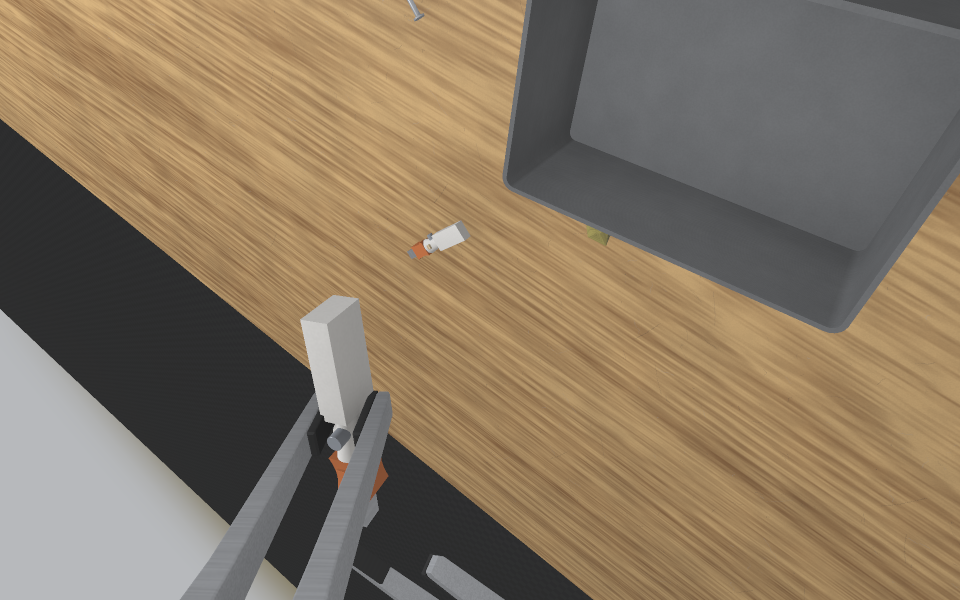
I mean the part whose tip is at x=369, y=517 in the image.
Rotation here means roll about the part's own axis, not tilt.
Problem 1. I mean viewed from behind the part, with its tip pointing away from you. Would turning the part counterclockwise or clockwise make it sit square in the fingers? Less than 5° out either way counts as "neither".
Counterclockwise

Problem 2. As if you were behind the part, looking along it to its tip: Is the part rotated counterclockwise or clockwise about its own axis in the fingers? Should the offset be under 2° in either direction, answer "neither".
Clockwise

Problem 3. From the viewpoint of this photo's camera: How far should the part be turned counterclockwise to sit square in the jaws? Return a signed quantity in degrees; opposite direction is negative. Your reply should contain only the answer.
18

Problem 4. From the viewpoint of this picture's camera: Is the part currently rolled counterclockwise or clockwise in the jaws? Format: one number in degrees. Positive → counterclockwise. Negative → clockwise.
-18
